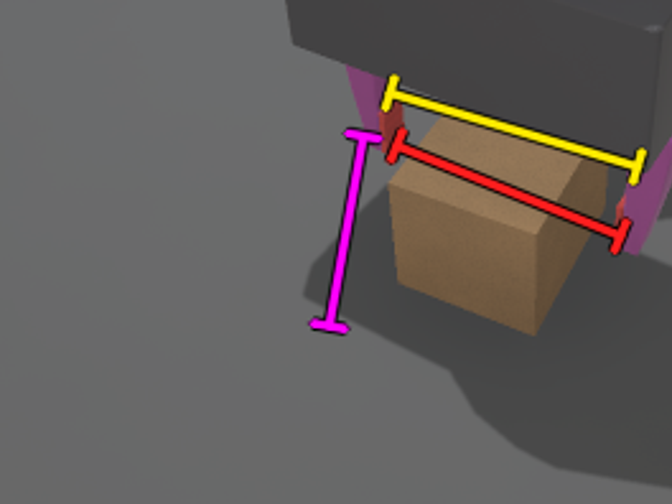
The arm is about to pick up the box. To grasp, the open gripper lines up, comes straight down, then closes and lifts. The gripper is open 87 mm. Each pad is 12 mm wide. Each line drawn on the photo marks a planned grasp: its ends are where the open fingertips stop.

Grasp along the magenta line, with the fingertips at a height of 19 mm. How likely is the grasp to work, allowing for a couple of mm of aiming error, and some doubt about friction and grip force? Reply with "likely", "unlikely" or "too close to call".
unlikely
